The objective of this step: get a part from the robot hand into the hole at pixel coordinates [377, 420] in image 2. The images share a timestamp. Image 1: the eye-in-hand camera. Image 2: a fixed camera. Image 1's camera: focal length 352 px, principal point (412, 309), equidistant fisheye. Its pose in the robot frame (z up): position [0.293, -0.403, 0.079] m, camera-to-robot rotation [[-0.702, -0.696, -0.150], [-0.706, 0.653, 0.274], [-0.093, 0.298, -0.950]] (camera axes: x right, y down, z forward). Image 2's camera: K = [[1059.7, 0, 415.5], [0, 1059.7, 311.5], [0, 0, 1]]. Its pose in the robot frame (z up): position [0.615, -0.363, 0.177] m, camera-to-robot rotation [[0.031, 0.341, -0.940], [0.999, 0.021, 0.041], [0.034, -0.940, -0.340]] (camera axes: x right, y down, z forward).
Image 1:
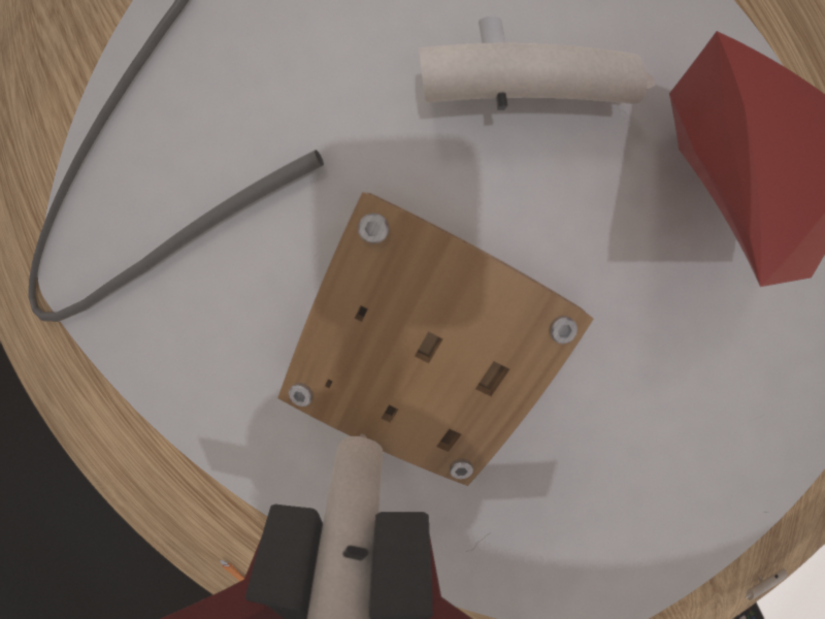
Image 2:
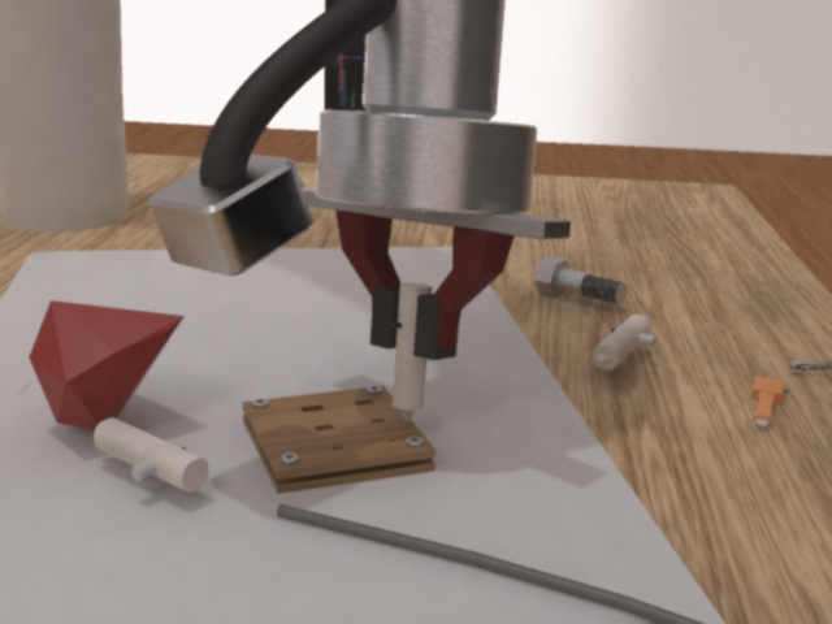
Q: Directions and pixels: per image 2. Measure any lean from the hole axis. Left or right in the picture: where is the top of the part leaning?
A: Right
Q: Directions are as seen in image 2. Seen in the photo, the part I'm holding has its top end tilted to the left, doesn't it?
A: No
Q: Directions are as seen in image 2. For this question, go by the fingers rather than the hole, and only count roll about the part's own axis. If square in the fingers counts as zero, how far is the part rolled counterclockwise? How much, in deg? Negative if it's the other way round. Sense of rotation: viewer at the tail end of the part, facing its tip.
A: -24
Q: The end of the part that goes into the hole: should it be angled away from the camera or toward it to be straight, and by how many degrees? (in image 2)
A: Away from the camera, 11°
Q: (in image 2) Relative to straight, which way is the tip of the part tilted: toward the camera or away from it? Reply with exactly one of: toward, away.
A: toward
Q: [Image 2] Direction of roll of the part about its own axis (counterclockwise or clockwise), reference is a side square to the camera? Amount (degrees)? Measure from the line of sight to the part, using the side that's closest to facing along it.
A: Hard to tell from this view: probably between 10° clockwise and 38° counterclockwise. A closer look or another angle would help.
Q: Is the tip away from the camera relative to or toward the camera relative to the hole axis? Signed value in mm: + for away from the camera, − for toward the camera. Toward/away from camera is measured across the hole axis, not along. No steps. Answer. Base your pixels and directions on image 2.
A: 0
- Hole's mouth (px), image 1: (389, 413)
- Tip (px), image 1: (361, 436)
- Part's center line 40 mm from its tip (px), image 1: (343, 586)
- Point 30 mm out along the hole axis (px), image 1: (364, 507)
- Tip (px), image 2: (406, 420)
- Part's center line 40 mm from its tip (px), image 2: (414, 311)
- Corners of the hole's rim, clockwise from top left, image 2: (370, 419), (382, 418), (385, 421), (372, 422)
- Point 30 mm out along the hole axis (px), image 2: (379, 343)
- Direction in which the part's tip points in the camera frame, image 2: [-0.07, 0.98, 0.16]
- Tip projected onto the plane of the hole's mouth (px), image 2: (406, 421)
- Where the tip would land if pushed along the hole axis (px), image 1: (362, 435)
